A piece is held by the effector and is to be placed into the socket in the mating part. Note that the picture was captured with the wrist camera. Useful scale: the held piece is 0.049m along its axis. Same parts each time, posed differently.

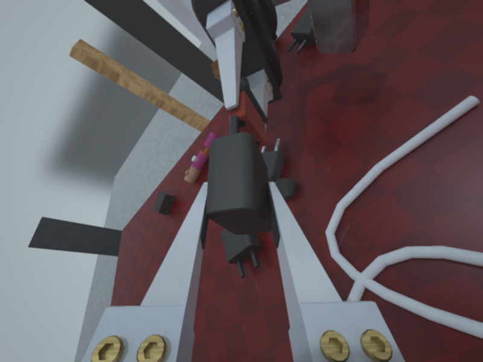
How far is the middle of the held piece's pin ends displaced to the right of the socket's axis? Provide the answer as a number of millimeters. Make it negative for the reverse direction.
-4.3
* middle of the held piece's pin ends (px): [240, 130]
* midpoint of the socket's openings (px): [249, 134]
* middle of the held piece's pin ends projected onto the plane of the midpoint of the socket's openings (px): [240, 124]

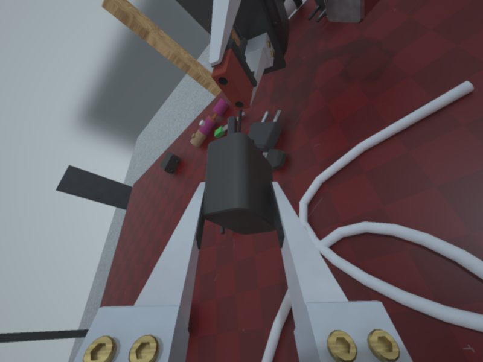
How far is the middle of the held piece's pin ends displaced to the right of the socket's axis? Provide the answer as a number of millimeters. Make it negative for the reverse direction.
9.2
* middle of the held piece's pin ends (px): [241, 130]
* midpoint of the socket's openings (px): [231, 93]
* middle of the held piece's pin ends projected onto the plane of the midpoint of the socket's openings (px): [249, 88]

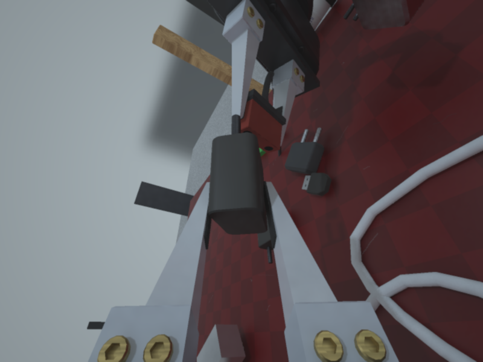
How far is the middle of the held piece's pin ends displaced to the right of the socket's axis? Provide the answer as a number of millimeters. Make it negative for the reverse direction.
-11.0
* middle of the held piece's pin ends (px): [239, 130]
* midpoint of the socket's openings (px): [258, 141]
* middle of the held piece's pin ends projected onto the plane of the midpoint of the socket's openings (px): [240, 126]

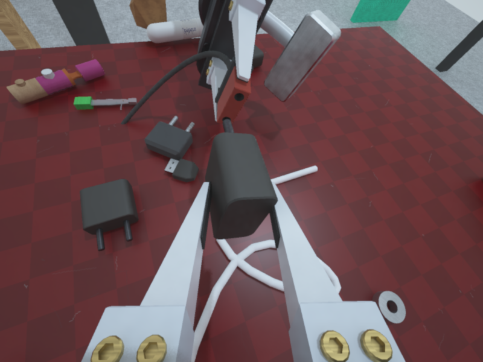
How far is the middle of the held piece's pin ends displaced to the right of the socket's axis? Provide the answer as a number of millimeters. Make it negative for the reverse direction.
-5.1
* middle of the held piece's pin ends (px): [222, 136]
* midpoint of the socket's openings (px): [232, 109]
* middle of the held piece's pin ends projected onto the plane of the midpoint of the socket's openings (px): [223, 106]

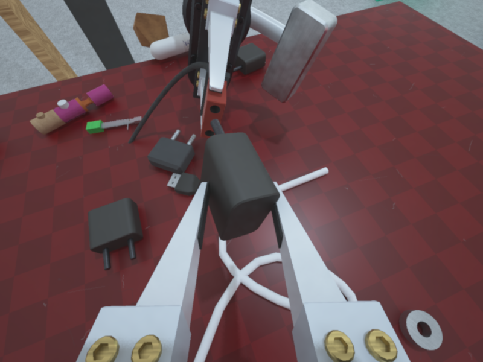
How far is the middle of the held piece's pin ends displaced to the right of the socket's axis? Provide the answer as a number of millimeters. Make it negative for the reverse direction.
0.4
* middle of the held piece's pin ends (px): [211, 137]
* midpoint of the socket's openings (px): [212, 122]
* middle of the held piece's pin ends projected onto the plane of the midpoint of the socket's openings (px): [212, 119]

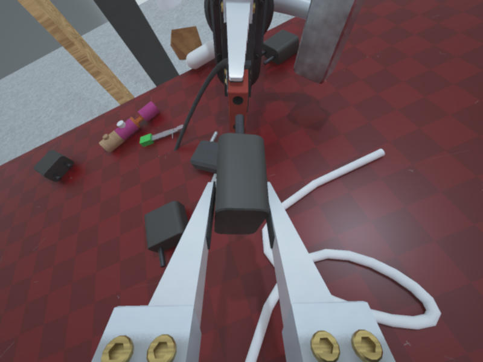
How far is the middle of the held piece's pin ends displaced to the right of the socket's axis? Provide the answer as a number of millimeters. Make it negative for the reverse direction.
0.1
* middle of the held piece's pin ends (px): [237, 130]
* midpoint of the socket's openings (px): [237, 114]
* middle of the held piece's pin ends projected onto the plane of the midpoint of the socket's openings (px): [237, 114]
